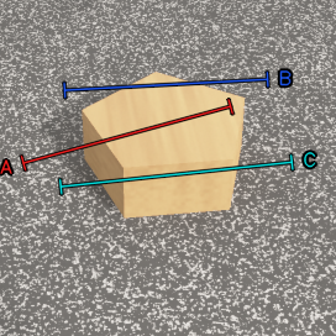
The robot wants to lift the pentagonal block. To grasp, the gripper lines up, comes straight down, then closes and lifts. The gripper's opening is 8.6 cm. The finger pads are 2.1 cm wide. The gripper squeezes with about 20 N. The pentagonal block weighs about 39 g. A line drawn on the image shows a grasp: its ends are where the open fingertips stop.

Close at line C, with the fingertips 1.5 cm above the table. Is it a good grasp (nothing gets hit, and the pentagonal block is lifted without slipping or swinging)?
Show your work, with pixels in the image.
Open fingertips: (60, 186) and (291, 162)
Way in: clear.
The fingers overlap it by 0.9 cm from their tips.
Width at the pads: 4.8 cm
Once gripped, the pads press on it about 20° from head-on.
Weight: about 39 g
Center of mass: (167, 144), 2.2 cm horizontally from the middle of where it's gripped
The pads can hold that.
Answer: Yes.
